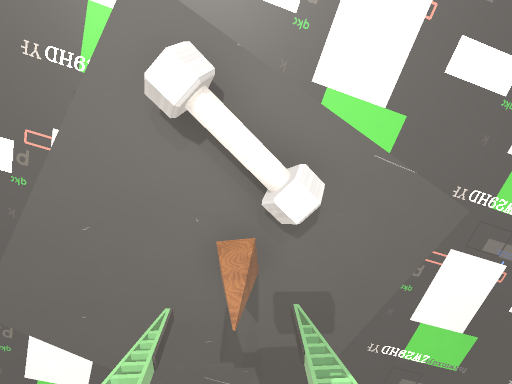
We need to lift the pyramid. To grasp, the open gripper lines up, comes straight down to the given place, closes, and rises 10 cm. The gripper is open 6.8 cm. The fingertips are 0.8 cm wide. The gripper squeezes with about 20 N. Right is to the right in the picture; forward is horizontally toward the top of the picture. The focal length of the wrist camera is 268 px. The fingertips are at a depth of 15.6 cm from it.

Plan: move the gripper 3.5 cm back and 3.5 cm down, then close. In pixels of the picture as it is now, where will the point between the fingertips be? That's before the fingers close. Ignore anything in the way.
[235, 316]

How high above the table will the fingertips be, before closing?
8.6 cm

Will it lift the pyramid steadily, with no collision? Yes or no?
Yes
